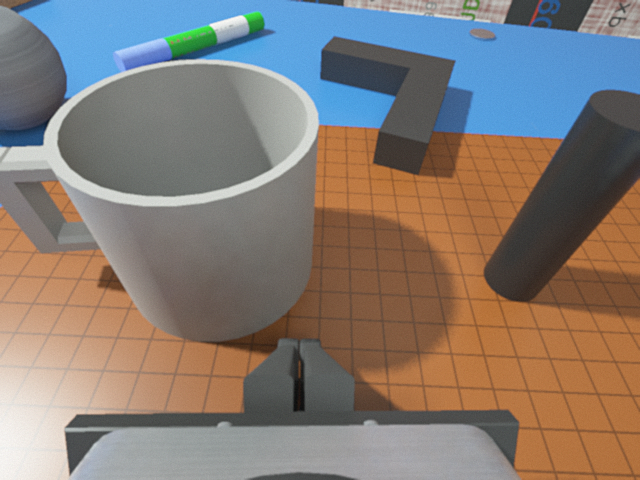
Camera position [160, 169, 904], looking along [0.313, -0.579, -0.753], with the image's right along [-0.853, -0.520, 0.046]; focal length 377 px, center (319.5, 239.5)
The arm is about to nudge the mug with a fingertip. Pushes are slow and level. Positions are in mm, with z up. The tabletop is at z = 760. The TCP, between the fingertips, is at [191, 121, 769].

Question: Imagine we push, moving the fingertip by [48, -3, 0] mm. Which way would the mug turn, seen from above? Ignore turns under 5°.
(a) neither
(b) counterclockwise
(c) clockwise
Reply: c

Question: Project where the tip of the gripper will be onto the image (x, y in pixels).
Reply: [206, 297]

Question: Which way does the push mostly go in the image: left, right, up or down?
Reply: left

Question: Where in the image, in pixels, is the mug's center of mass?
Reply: [198, 214]

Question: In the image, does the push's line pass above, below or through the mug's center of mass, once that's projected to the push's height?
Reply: Below it

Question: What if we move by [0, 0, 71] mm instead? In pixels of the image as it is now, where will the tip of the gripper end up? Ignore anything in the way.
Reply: [301, 236]

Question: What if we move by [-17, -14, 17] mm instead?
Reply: [362, 334]
